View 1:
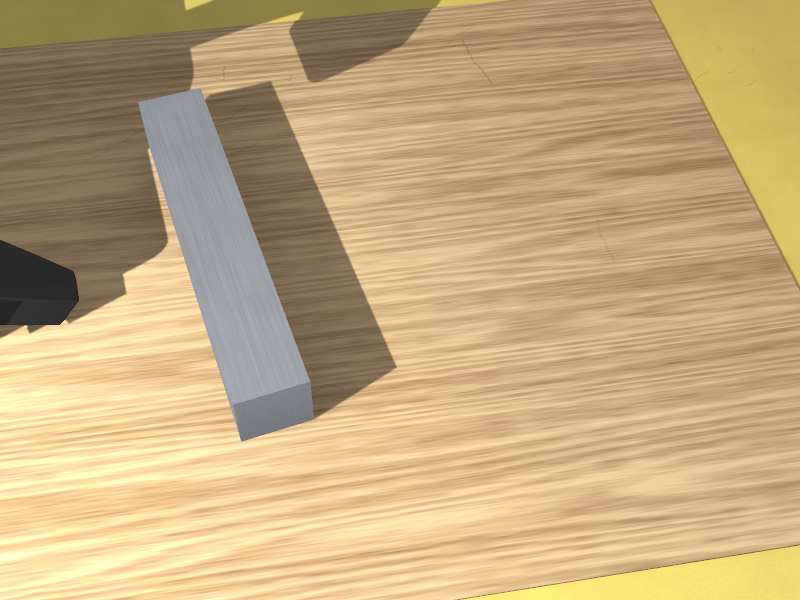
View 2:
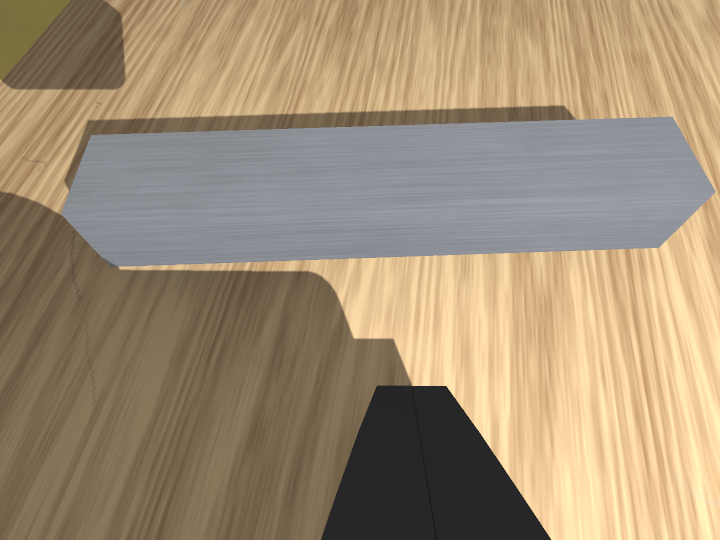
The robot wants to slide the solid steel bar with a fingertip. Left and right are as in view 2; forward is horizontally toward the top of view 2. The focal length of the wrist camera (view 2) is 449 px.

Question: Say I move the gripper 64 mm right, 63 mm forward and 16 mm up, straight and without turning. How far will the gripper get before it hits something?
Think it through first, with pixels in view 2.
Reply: Path of the gripper's tip: [409, 410] to [642, 154]
Height above the table: 8 mm to 24 mm
After 64 mm, a finger hits the solid steel bar at [563, 198].
Answer: About 64 mm
